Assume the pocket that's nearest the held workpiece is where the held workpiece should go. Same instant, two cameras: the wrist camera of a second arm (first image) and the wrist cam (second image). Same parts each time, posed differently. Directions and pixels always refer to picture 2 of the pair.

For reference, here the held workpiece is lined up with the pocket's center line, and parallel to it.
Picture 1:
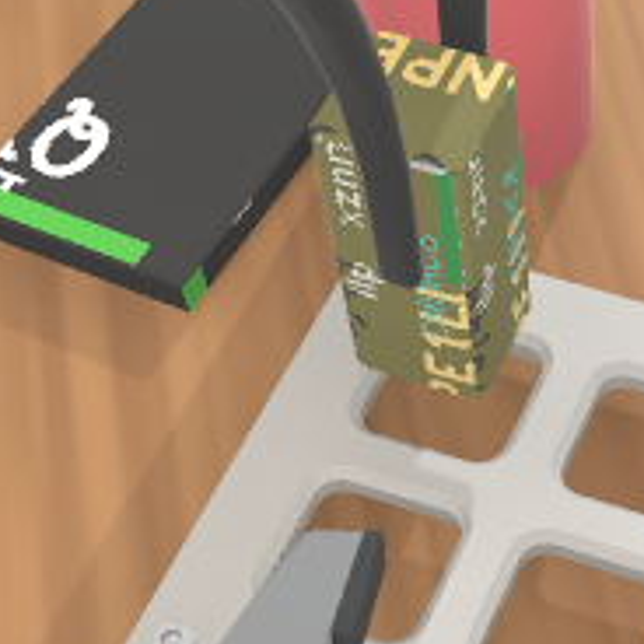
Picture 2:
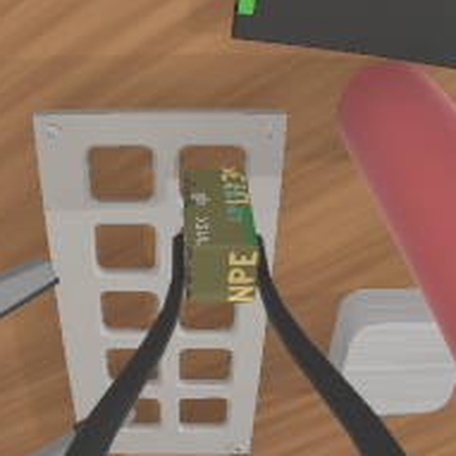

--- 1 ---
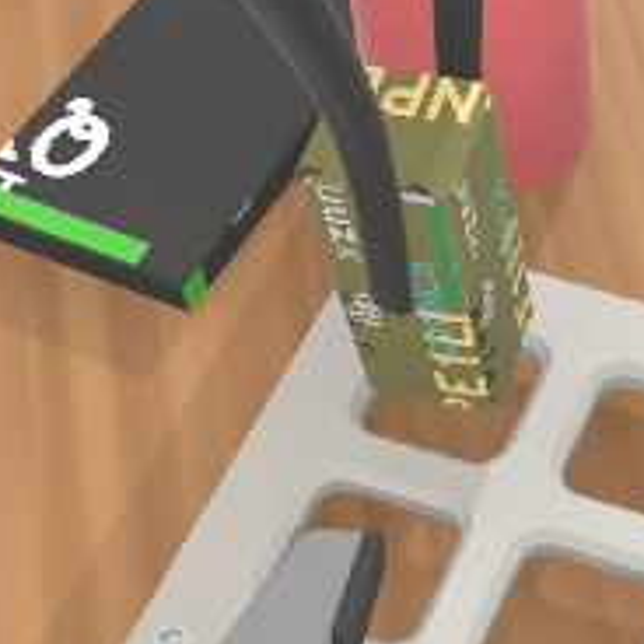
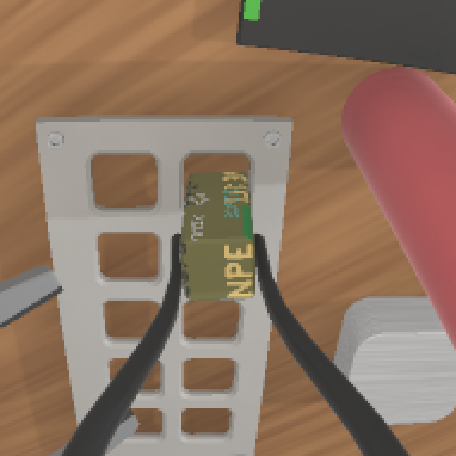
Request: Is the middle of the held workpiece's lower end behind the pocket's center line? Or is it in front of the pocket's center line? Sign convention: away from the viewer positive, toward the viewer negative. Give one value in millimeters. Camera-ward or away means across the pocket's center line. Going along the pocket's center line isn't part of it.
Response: 0.6
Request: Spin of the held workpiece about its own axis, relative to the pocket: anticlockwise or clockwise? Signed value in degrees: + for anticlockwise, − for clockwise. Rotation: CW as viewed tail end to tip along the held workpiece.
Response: 5
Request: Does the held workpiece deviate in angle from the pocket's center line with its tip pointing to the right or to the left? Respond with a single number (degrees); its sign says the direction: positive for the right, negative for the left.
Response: 3
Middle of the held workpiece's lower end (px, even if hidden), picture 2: (219, 198)

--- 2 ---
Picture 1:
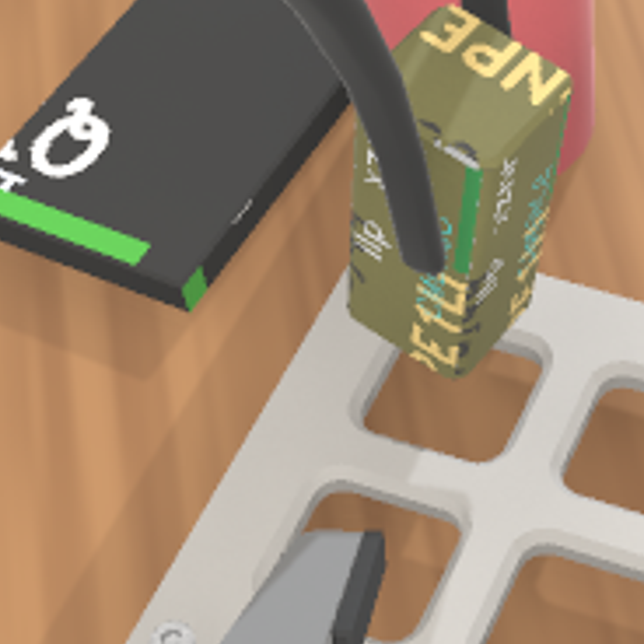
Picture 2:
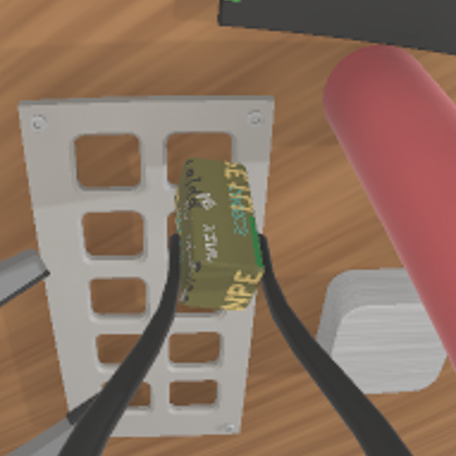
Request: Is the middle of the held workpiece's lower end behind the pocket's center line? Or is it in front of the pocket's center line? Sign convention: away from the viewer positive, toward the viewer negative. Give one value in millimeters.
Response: -1.0
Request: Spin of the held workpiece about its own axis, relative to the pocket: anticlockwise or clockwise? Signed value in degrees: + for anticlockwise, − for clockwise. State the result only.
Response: -12
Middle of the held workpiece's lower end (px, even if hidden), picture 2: (209, 182)

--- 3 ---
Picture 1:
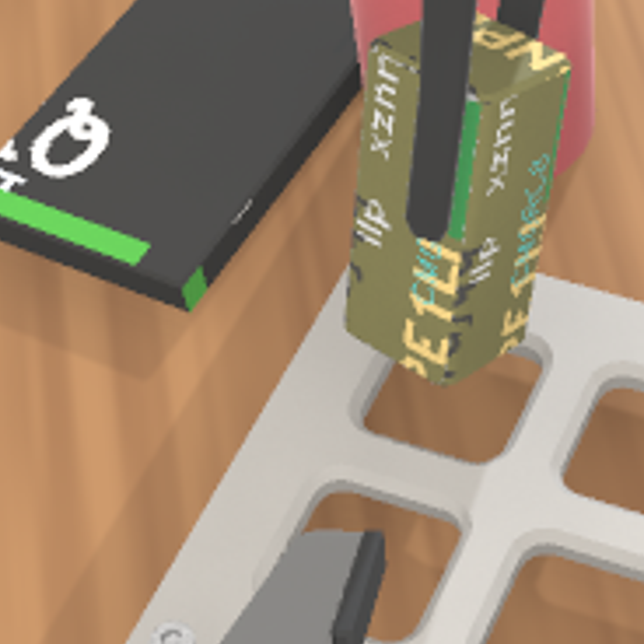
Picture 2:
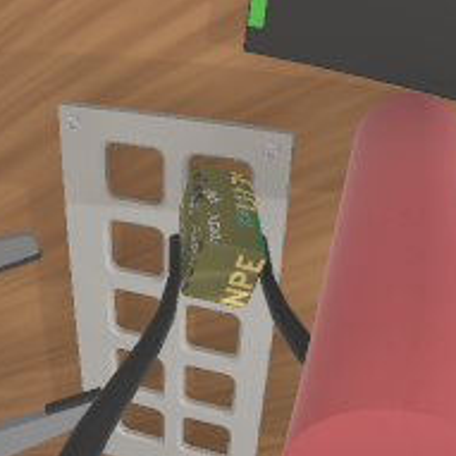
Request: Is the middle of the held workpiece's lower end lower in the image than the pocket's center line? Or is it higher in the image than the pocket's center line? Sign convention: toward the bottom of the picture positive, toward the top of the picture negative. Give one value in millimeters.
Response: -2.2
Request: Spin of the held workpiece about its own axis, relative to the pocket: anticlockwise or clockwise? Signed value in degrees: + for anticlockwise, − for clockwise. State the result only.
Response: -16
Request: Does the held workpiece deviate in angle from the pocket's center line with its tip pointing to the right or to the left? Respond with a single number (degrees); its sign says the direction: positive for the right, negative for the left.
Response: -19
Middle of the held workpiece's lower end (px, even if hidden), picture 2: (215, 194)
